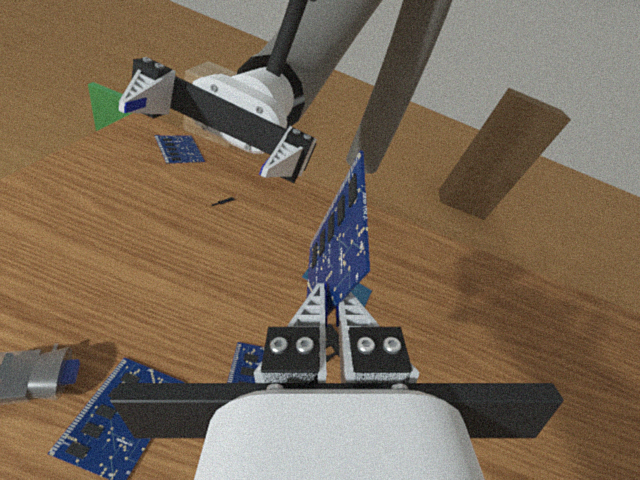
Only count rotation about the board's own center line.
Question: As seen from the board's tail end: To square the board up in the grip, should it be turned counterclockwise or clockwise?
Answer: counterclockwise
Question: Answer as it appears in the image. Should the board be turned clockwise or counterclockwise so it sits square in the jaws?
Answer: counterclockwise
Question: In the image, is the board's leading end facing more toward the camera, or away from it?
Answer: away
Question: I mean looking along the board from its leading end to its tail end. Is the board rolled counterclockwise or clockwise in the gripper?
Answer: counterclockwise
